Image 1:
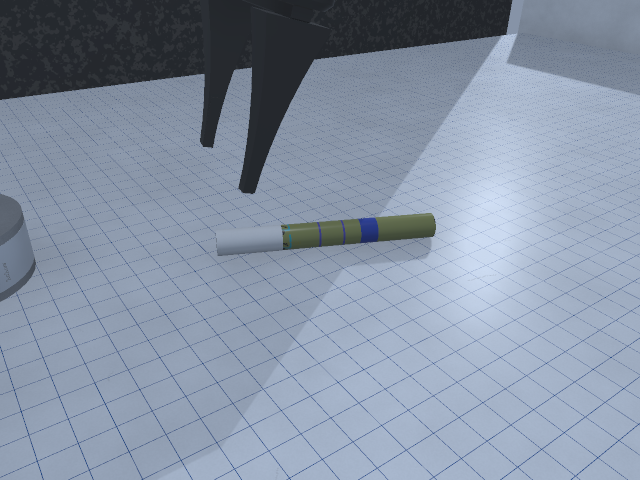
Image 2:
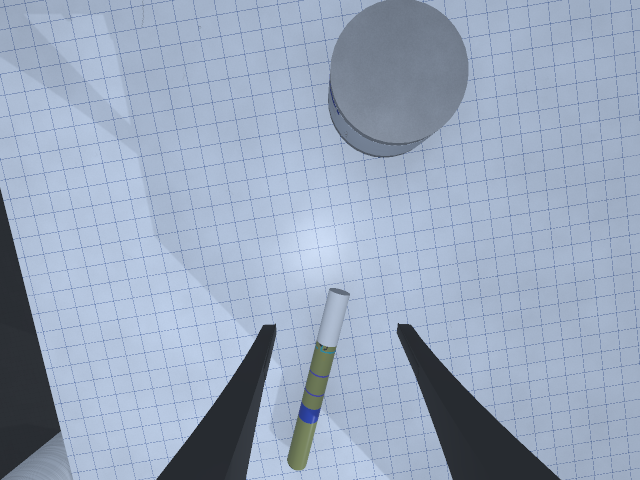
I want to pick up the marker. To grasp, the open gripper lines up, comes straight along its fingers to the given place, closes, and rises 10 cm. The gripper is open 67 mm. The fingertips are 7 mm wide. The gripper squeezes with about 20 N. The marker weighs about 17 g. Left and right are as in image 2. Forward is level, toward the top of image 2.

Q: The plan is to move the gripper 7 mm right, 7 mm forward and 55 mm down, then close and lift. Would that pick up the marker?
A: Yes.
